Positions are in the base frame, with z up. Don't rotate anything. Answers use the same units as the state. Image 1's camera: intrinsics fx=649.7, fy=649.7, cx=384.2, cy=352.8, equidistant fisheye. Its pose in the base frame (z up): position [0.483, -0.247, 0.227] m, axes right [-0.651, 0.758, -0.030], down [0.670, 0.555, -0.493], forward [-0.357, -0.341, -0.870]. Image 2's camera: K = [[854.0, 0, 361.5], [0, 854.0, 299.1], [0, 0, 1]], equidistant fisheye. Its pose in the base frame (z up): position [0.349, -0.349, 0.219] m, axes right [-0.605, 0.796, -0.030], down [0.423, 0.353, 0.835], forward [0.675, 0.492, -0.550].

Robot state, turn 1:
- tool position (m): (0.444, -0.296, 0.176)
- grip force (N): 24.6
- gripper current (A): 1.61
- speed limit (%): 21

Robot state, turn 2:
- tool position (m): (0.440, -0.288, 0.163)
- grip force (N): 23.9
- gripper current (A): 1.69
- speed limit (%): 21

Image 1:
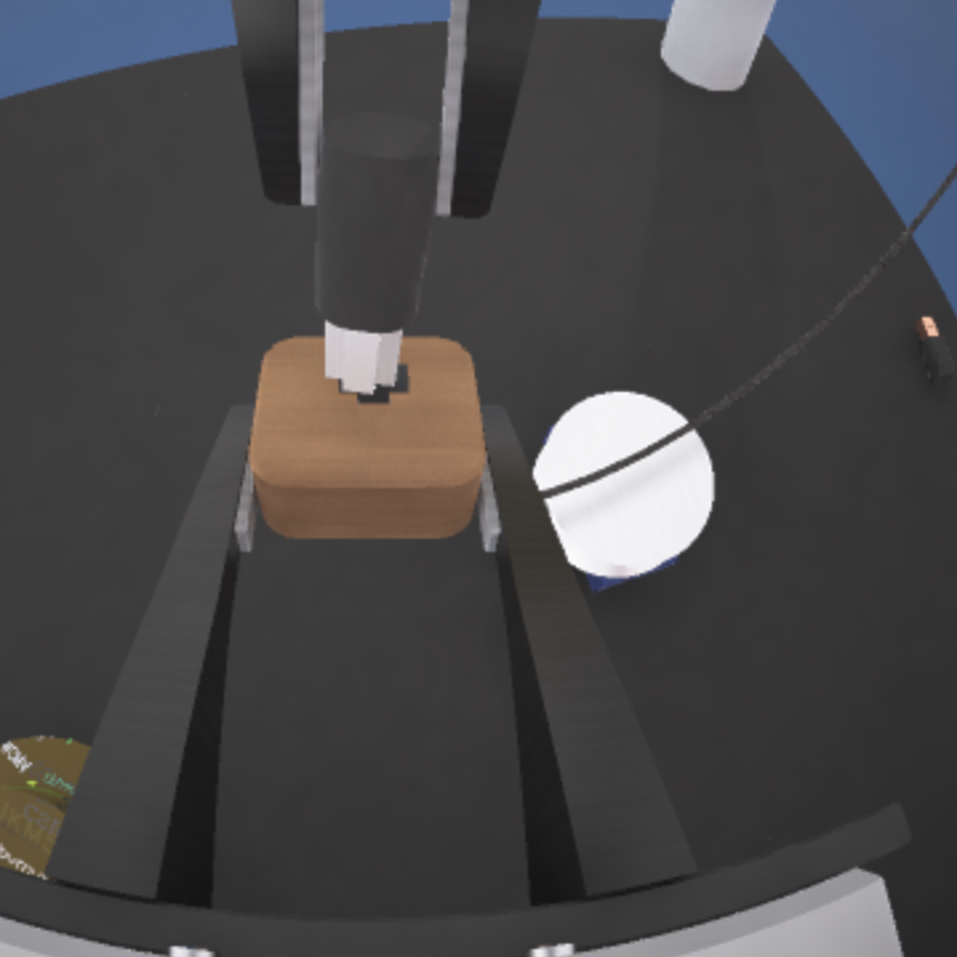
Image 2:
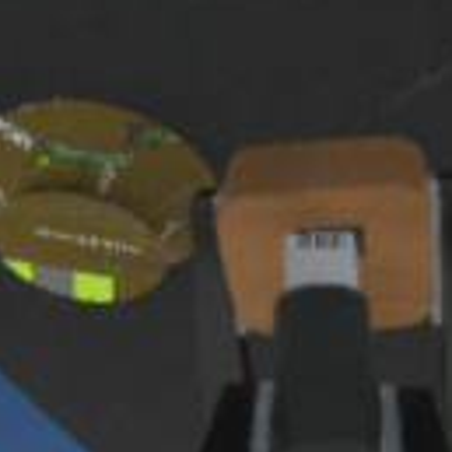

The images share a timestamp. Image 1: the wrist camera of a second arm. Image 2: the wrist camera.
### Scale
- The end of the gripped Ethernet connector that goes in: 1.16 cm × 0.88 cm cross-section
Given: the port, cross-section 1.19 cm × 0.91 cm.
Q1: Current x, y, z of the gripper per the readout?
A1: (0.440, -0.288, 0.163)
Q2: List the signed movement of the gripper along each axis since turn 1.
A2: (-0.004, 0.008, -0.013)
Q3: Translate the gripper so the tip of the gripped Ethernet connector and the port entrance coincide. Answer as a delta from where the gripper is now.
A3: (0.000, 0.002, -0.002)
